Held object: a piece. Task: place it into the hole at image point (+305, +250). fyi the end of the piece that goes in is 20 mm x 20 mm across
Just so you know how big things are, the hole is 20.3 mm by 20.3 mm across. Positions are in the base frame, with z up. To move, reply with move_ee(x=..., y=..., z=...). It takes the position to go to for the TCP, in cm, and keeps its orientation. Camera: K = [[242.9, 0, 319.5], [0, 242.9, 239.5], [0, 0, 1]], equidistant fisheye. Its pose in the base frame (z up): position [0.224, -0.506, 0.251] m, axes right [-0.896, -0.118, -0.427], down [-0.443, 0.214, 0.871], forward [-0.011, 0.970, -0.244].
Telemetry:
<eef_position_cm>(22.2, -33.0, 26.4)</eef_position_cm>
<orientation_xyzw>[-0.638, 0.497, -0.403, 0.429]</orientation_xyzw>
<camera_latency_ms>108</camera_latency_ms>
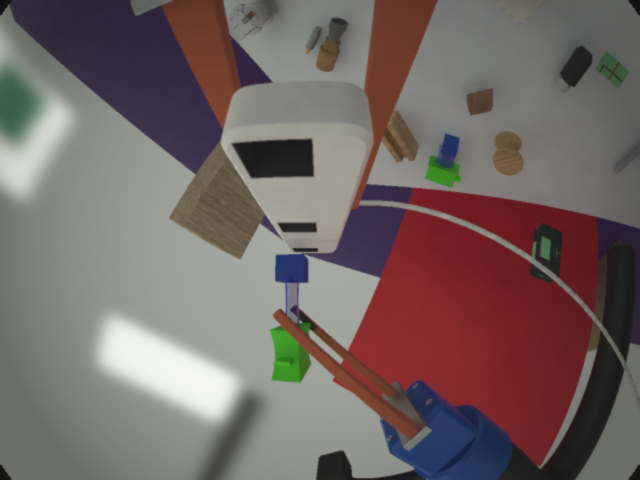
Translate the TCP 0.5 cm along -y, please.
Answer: move_ee(x=22.2, y=-33.5, z=26.4)
